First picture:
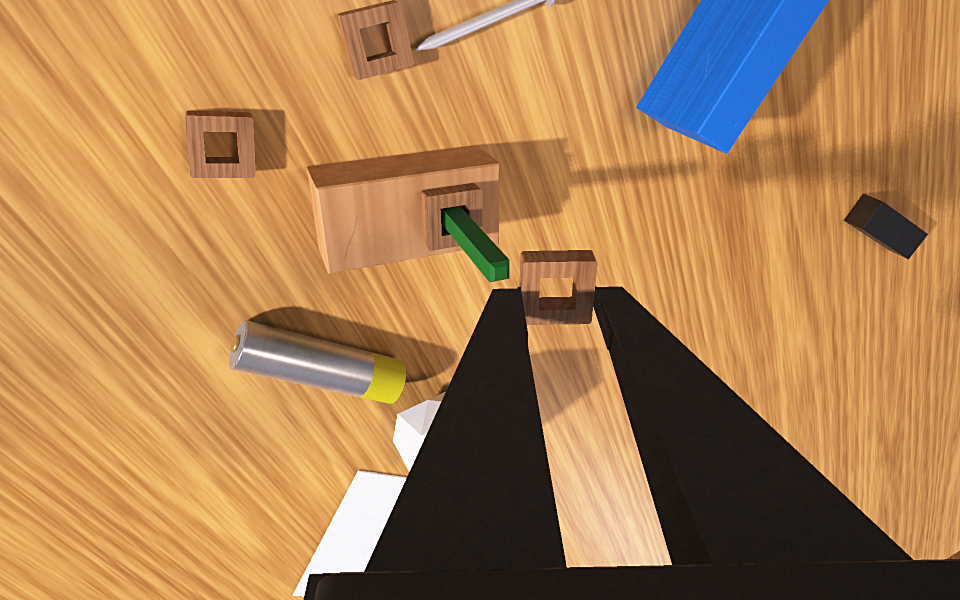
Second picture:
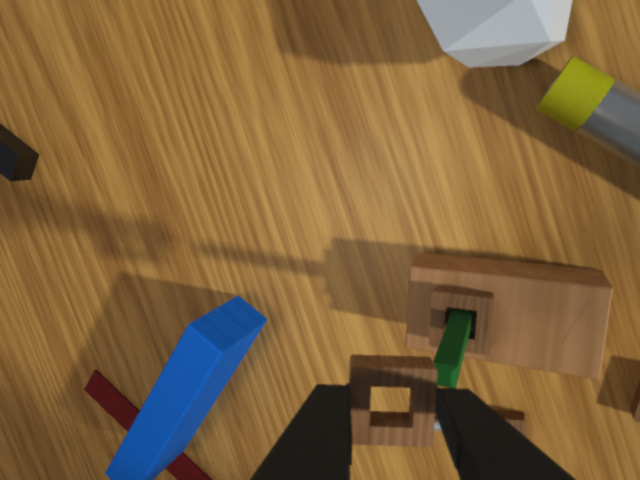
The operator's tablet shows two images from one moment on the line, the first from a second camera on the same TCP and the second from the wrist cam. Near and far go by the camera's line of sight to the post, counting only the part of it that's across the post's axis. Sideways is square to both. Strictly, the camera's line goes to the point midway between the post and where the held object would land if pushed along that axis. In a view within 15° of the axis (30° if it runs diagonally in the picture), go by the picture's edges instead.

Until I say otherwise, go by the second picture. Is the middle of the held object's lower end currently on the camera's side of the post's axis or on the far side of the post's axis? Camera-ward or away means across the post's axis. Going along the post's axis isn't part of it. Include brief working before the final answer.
The second picture: leading end at [389, 392], post at [443, 377]
The first picture: leading end at [554, 281], post at [501, 272]
Let g be the gap along the axis, d the offset away from the second picture's camera, and s the offset to the right in the second picture
s ≈ -10.6 mm
In the second picture it looks 7.8 mm out along the axis: 0.46 g + 0.89 d + 0.08 s = 7.8
In the first picture it looks 11.5 mm out along the axis: 0.58 g - 0.5 d - 0.64 s = 11.5
Solving: g = 11.4 mm, d = 3.8 mm
So: far side

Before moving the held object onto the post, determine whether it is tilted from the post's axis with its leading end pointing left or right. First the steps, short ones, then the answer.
Leading end at [389, 392]
10 mm back along its center line: [393, 415]
If it were straight, that would be at [378, 413]
The difference has a component of 14.6 px right
At about 4.65 px/mm, that's 14.6 / 4.65 = 3.1 mm
Its back end leans asin(3.1 / 10) = 18° that way, so its leading end points left
So: left

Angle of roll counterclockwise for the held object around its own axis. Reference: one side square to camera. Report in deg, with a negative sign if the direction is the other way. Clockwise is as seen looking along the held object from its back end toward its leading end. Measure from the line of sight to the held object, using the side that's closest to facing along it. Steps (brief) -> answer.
Across its leading end, its midline runs from [348, 391] to [429, 393]
Square to the camera, that would run from [349, 399] to [429, 385]
So it's rolled about 13° clockwise
So: -13

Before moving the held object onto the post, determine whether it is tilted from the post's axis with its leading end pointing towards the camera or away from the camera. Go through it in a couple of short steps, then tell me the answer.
Leading end at [389, 392]
10 mm back along its center line: [393, 415]
If it were straight, that would be at [378, 413]
The difference has a component of 4.1 px towards the camera
At about 3.89 px/mm, that's 4.1 / 3.89 = 1.1 mm
Its back end leans asin(1.1 / 10) = 6° that way, so its leading end points away from the camera
So: away
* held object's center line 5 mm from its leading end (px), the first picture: [557, 290]
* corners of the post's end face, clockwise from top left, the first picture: [494, 268], [507, 265], [507, 277], [494, 280]
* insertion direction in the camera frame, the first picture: [-0.35, -0.47, 0.81]
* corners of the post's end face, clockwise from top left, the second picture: [436, 369], [451, 372], [450, 385], [435, 383]
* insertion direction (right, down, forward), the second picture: [0.36, -0.19, 0.91]
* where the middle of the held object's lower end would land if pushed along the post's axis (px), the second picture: [399, 372]
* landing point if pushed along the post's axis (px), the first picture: [537, 263]

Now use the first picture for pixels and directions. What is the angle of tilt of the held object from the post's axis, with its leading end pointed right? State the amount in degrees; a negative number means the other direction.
16

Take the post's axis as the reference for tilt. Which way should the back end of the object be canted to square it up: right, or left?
It should be canted right.
